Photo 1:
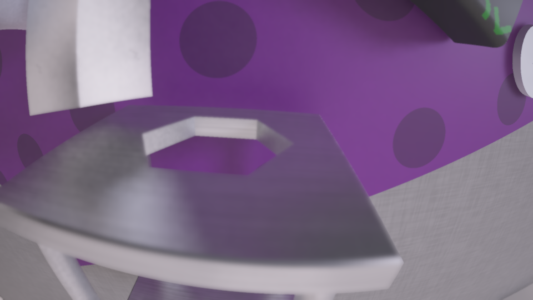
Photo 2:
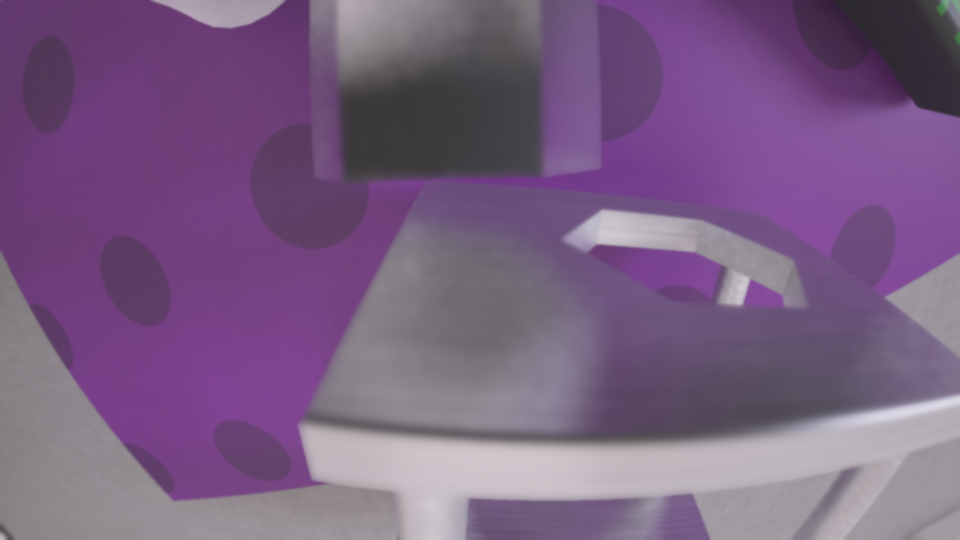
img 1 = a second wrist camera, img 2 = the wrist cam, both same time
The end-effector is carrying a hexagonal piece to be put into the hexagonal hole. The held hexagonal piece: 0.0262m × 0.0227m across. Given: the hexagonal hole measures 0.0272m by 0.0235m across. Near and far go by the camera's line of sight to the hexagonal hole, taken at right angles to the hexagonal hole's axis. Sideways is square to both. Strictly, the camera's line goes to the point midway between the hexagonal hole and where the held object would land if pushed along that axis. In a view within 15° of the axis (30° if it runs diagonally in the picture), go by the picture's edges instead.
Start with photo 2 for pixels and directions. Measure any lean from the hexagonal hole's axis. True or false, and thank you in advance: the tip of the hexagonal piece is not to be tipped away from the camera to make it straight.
False
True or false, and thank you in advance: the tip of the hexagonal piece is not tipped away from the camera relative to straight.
True
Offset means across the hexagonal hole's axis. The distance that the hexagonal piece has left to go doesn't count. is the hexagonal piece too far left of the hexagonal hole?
yes
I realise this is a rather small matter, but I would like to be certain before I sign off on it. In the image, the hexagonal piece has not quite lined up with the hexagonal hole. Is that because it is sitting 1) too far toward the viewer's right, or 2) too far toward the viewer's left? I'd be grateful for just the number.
2
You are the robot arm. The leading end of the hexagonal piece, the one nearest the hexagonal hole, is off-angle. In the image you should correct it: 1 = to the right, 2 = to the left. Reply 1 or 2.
2
